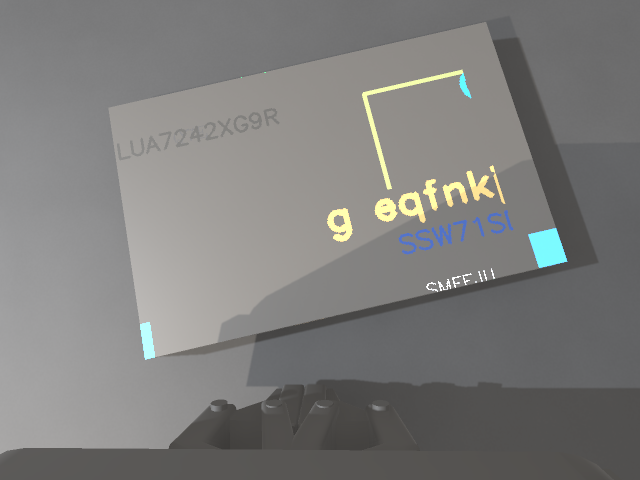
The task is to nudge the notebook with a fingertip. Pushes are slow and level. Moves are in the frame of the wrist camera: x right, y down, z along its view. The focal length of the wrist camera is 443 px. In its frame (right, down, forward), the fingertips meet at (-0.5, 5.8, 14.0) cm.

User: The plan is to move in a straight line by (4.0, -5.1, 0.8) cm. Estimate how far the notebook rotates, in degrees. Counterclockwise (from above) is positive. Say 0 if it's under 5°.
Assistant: 18
